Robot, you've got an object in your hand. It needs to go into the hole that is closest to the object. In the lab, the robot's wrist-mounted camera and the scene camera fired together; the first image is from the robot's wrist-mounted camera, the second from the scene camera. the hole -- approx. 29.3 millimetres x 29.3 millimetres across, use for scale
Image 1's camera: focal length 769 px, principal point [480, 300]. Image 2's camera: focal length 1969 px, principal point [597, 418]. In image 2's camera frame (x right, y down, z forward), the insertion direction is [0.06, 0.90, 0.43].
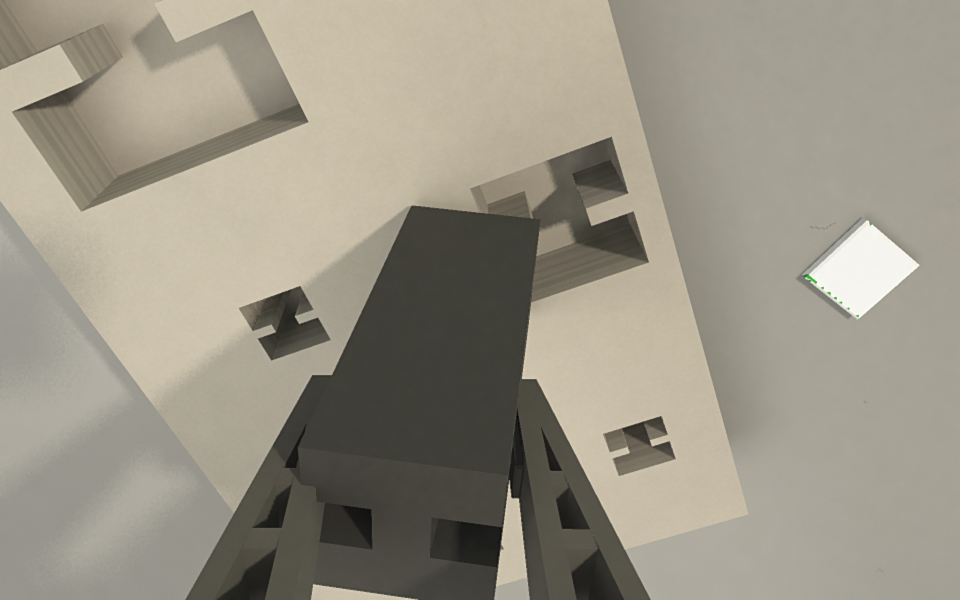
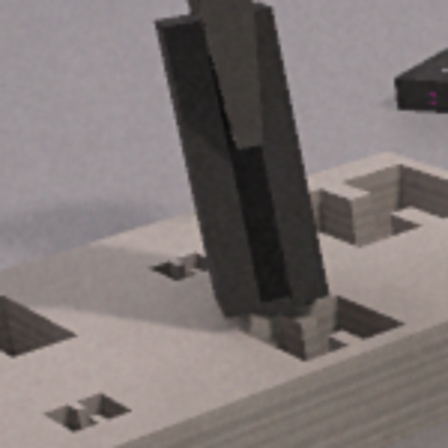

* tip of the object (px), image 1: [472, 268]
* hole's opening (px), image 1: [562, 226]
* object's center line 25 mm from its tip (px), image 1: [453, 337]
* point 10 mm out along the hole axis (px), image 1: [568, 248]
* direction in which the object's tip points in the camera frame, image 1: [0.12, -0.53, 0.84]
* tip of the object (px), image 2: [271, 297]
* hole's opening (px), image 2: [321, 327]
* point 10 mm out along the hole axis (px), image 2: [316, 288]
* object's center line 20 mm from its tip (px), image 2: [255, 218]
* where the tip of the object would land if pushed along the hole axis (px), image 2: [272, 307]
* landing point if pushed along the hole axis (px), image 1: [471, 262]
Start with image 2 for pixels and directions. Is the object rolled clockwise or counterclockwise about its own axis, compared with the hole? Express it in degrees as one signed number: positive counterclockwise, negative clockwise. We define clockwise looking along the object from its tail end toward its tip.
-24
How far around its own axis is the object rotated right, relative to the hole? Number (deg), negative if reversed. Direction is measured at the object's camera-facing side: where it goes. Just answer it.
-24
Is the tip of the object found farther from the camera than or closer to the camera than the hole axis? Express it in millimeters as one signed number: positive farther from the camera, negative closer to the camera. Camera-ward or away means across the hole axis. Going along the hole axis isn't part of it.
16.9
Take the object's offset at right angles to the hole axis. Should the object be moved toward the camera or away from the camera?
toward the camera
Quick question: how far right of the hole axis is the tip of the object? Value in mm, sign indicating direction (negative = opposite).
-11.1
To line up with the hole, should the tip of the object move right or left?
right
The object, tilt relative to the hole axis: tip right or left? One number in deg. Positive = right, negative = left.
4
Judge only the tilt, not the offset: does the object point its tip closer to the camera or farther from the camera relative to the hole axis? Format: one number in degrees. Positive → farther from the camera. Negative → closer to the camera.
-9
